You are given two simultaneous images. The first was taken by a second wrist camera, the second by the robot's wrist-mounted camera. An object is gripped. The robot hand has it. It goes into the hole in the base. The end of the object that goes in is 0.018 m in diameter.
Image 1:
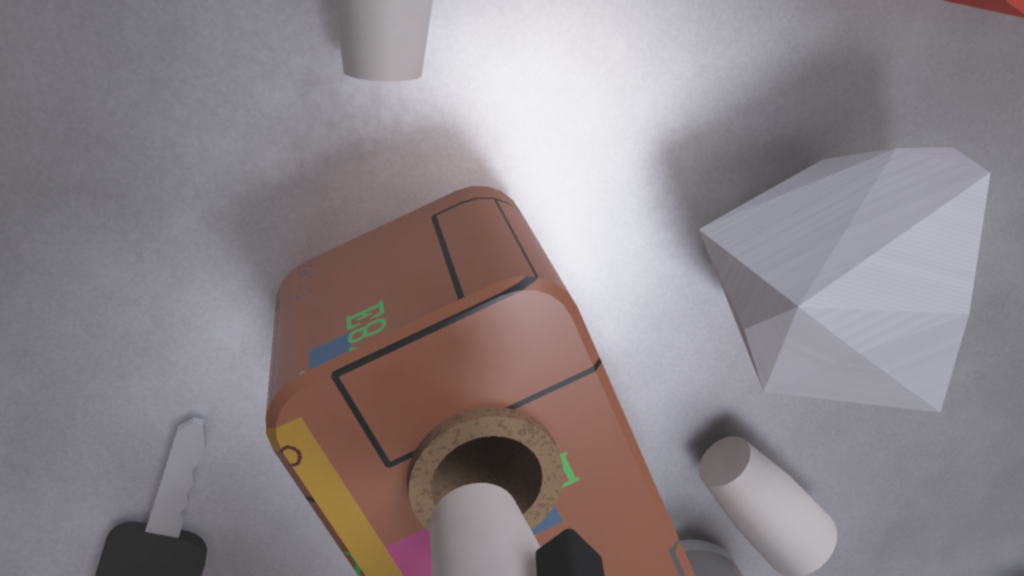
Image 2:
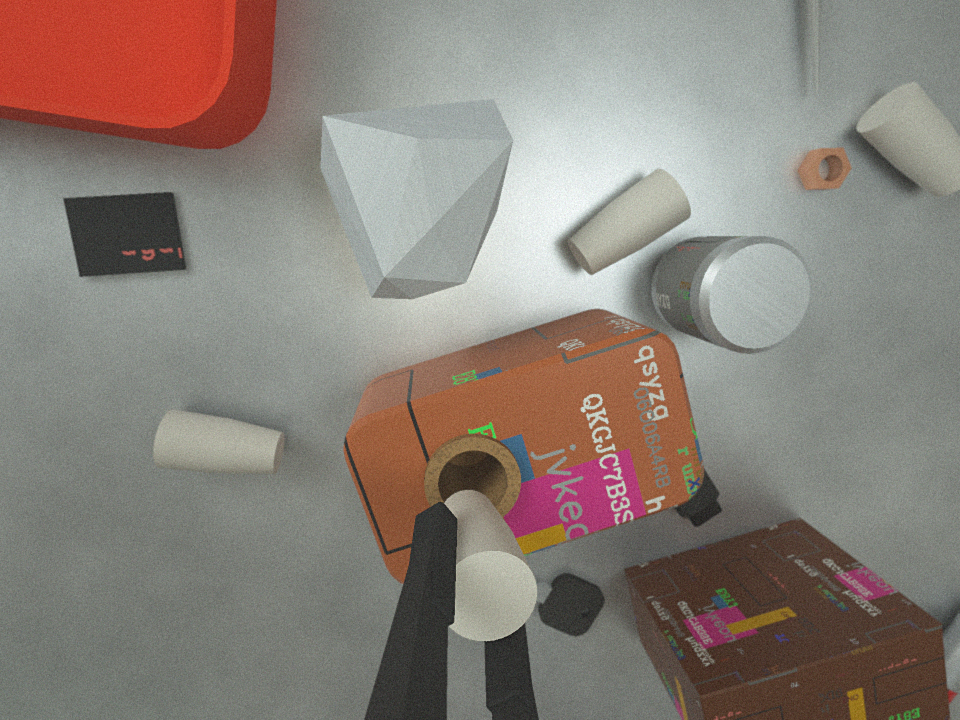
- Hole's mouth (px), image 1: (487, 484)
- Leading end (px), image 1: (473, 518)
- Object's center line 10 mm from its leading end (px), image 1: (486, 564)
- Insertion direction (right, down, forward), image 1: [-0.19, -0.41, 0.89]
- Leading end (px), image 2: (467, 515)
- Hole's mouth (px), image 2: (473, 483)
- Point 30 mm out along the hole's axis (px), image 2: (483, 540)
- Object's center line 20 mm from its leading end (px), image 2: (477, 555)
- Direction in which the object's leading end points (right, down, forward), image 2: [-0.14, -0.18, 0.97]
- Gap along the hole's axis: 11.0 mm
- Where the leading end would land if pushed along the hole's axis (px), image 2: (464, 496)
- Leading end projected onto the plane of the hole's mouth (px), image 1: (463, 477)

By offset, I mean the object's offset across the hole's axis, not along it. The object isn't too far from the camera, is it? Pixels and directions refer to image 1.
No, it isn't.

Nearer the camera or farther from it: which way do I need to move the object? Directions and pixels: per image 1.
Farther from it.

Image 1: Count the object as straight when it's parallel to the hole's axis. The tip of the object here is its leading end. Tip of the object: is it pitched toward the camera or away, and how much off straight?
Toward, 3°

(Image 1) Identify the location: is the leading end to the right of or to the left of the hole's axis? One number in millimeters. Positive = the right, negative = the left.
-3.5

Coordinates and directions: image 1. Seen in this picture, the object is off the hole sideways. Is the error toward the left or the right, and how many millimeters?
Toward the left, 3.5 mm

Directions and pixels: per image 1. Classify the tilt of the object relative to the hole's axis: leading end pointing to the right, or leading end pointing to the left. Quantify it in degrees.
1° left
